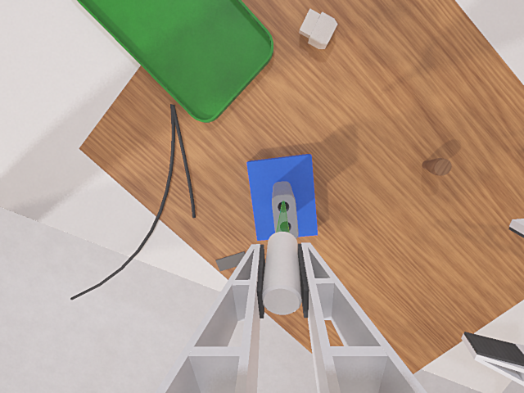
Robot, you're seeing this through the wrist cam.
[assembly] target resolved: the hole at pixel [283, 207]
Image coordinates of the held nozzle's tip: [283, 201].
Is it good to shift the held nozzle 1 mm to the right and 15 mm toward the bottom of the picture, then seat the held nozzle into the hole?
Not yet. Swing the held nozzle's back end 11.4° toward the top of the picture, pivoting on its tip. Then make that move, and guide it straight in.
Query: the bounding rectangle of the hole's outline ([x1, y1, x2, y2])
[277, 201, 289, 212]
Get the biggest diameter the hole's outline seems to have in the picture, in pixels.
12
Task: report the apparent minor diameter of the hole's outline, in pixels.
11
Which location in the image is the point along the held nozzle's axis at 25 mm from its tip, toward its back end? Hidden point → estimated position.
[283, 217]
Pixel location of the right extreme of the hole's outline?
[289, 207]
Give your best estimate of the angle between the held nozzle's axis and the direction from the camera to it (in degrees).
25.3
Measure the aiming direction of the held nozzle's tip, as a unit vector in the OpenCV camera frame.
[0.09, -0.41, 0.91]
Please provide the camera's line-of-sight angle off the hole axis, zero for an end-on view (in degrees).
15.4
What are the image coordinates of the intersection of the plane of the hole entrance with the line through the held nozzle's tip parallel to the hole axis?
[282, 191]
